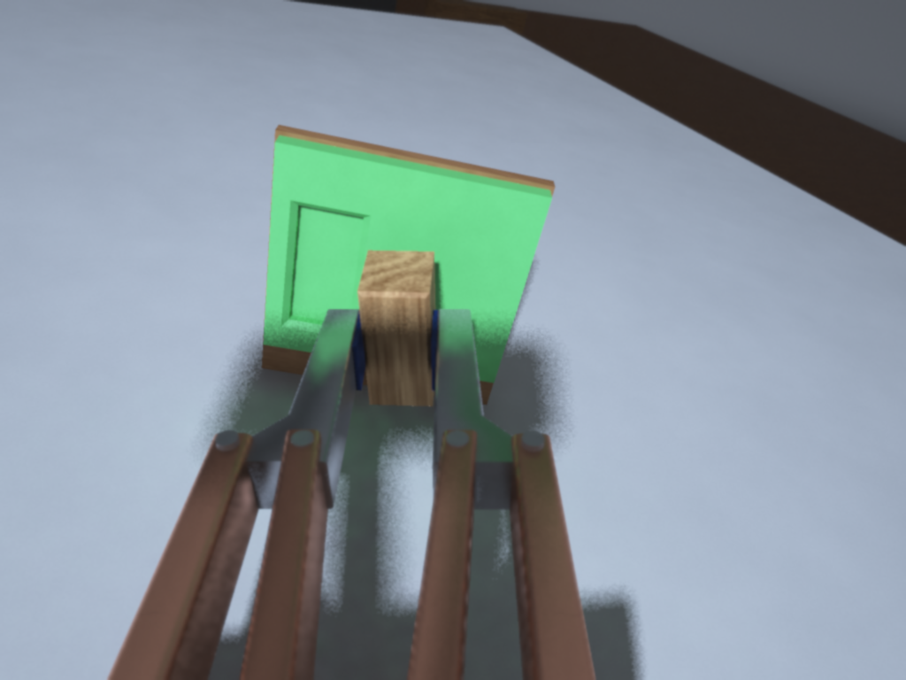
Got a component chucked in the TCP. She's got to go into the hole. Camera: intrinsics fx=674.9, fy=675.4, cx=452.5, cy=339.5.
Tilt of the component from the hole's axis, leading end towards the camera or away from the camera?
Towards
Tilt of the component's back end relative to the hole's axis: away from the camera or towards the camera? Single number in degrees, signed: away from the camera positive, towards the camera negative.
3.8
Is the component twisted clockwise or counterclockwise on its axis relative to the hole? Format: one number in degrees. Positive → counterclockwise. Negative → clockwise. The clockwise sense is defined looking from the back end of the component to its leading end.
11.8
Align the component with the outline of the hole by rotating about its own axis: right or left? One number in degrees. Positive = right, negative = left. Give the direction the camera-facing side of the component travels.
11.8
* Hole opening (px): (323,274)
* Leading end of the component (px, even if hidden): (404,307)
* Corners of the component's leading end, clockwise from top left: (372,251), (431,252), (433,357), (381,355)
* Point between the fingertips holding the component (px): (400,330)
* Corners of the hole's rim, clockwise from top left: (297,207), (363,220), (346,332), (287,322)
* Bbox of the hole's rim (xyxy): [287, 207, 363, 332]
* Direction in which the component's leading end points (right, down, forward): [0.04, -0.63, 0.78]
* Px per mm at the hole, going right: 3.4
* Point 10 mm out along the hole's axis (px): (317,291)
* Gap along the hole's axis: 11.9 mm
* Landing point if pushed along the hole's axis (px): (407,286)
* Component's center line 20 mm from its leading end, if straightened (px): (400,348)
